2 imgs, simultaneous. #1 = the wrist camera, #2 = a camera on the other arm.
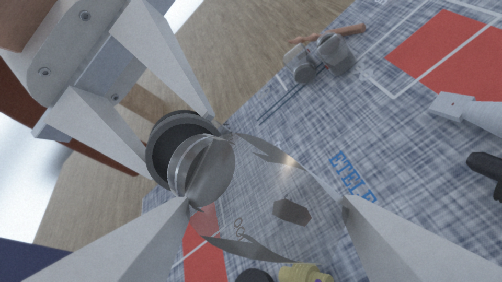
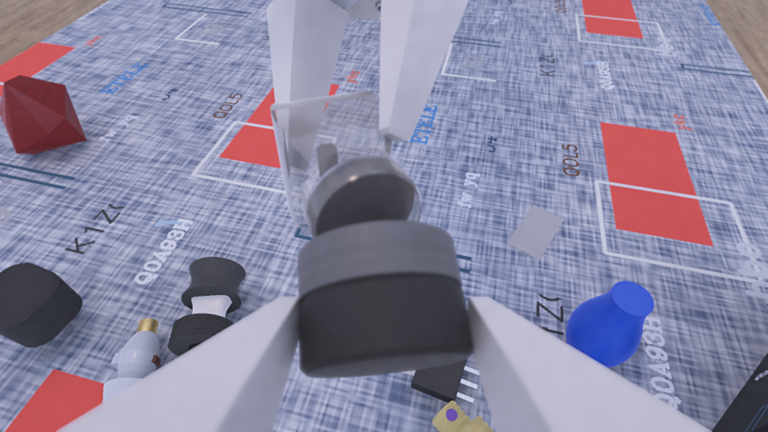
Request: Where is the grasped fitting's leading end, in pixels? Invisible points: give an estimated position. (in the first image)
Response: (197, 166)
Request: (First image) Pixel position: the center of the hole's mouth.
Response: (187, 156)
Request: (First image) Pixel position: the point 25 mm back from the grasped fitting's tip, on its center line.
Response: (241, 189)
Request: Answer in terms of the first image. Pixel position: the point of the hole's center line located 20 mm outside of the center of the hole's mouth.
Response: (191, 172)
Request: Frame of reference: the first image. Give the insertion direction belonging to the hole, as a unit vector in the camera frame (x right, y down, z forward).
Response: [-0.28, -0.23, 0.93]
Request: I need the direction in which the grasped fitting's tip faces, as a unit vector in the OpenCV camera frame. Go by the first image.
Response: [-0.73, -0.24, 0.64]
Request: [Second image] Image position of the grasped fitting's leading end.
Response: (370, 222)
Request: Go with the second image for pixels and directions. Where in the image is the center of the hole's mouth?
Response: (376, 252)
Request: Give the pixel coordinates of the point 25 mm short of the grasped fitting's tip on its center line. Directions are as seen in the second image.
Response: (341, 172)
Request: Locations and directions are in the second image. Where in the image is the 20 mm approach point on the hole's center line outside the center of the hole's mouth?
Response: (368, 174)
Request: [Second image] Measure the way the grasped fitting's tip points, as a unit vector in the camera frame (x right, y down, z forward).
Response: [0.35, 0.55, -0.75]
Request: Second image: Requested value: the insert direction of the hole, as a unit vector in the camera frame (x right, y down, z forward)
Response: [0.11, 0.90, -0.42]
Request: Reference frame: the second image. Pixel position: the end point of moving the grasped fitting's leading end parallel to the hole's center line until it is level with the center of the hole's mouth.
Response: (374, 258)
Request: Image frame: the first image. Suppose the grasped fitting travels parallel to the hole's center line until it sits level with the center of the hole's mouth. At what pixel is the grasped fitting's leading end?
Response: (195, 160)
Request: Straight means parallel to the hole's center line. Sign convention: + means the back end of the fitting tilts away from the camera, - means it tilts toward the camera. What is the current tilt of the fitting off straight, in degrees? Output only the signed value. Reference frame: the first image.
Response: +11.8
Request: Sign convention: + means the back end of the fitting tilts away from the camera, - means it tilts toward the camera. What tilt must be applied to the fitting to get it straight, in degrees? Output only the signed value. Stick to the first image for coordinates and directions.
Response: -11.8
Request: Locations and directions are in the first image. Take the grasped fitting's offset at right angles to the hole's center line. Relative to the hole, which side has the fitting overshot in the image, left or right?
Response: Right
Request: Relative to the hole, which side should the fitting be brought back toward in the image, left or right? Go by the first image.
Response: Left
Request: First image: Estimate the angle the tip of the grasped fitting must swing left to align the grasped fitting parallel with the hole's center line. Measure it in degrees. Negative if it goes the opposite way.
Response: -29.0
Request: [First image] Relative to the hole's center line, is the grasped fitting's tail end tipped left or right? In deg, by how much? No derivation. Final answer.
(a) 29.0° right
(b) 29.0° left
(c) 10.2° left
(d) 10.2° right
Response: a
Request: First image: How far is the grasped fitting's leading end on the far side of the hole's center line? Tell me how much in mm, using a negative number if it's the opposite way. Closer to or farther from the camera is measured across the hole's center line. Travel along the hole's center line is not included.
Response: 2.4
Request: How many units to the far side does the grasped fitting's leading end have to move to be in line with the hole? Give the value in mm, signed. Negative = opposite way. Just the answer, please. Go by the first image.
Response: -2.4
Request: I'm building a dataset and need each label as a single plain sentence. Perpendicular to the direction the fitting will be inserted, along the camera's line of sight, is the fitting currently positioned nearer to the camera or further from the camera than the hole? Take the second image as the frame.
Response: It is positioned further from the camera.
